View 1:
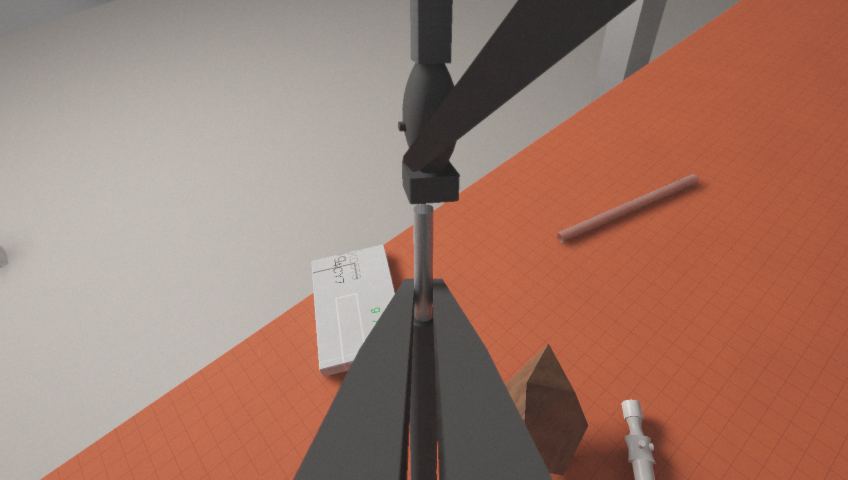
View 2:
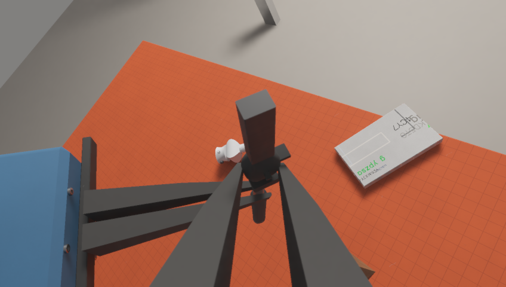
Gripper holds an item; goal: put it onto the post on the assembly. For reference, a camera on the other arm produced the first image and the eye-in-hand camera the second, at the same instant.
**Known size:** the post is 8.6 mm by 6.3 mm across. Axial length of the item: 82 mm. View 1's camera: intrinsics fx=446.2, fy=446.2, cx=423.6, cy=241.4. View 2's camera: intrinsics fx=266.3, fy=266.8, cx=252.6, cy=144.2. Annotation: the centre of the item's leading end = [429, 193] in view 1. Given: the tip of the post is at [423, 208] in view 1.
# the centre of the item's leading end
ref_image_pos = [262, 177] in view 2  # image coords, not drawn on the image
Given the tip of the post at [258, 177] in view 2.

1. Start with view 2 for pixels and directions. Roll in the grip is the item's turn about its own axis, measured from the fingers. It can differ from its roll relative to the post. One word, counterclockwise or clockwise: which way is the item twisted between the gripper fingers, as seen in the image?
counterclockwise
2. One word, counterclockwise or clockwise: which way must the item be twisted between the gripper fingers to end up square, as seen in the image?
clockwise
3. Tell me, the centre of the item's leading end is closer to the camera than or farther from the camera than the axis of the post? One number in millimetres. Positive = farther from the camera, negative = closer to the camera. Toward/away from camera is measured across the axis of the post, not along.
-1.3
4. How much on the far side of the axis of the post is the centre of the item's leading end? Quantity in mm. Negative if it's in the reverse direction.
-1.3
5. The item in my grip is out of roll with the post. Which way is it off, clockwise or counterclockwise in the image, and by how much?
Counterclockwise, by 10.2°.
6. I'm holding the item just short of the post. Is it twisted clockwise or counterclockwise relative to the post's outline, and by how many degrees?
Counterclockwise, 10.2 degrees.
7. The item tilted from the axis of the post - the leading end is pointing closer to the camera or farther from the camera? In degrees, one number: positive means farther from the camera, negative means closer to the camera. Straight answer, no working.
0.5
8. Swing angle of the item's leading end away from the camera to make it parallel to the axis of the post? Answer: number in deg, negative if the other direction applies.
-0.5
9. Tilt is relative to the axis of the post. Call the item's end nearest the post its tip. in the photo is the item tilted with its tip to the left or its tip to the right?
right
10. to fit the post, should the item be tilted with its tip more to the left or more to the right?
left
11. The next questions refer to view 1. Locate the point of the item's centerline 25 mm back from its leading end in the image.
[429, 111]
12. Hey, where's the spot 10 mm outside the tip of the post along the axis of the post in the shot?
[423, 178]
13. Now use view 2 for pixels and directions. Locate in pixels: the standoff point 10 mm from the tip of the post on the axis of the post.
[258, 172]
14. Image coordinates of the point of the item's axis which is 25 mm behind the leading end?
[260, 162]
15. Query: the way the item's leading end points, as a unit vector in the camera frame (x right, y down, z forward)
[0.06, 0.44, 0.90]
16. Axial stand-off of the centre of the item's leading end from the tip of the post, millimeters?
4.6 mm
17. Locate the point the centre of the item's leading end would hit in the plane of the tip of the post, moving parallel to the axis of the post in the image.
[262, 179]
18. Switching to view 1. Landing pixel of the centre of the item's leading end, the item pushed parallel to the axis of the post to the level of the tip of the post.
[429, 206]
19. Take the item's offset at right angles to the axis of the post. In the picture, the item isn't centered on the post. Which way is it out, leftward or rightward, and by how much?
Rightward, 1.9 mm
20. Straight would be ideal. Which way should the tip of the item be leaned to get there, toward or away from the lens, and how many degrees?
Toward the lens, 2.1°
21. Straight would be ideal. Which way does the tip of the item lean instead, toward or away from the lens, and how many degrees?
Away from the lens, 2.1°
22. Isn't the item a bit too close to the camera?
No
